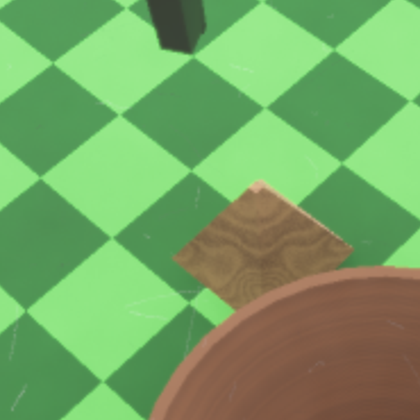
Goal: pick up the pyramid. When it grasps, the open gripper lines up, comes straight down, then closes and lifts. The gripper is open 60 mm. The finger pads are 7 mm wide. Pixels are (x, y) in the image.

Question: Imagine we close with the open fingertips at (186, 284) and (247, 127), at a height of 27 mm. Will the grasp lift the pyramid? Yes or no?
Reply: No
